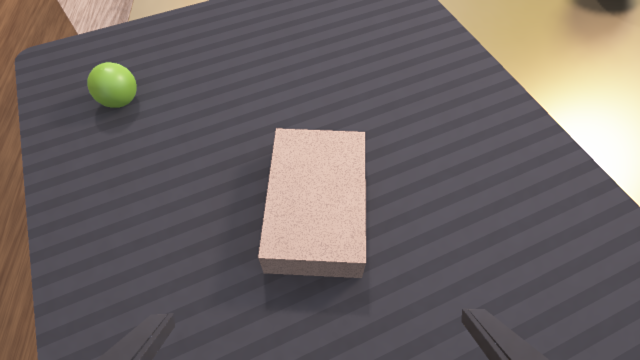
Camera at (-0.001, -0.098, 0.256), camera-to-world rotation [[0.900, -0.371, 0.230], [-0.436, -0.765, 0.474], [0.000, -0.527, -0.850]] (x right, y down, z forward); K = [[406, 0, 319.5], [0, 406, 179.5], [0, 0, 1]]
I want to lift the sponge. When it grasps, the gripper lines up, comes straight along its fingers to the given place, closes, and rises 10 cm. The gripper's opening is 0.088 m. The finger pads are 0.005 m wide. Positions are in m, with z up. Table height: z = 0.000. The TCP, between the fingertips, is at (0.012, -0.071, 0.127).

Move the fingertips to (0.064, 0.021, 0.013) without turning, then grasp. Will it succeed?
Yes

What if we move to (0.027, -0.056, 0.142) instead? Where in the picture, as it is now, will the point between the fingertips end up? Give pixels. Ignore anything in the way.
(340, 237)

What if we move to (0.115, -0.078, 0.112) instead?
(565, 225)
